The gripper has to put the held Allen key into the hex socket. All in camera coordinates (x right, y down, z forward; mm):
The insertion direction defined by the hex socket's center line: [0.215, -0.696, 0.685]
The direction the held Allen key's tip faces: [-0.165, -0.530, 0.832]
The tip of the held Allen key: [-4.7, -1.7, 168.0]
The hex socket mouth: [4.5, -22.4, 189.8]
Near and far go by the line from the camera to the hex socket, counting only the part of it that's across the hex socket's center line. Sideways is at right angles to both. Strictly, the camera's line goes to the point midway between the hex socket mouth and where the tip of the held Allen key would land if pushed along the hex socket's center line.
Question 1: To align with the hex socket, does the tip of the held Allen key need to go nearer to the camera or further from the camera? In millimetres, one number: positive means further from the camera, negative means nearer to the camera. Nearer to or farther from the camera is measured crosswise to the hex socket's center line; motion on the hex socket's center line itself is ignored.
+0.4
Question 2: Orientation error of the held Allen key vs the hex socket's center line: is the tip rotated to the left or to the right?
Left
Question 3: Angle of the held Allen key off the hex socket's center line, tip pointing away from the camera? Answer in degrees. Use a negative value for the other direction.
+19
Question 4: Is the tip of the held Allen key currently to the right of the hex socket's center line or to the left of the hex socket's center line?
Left
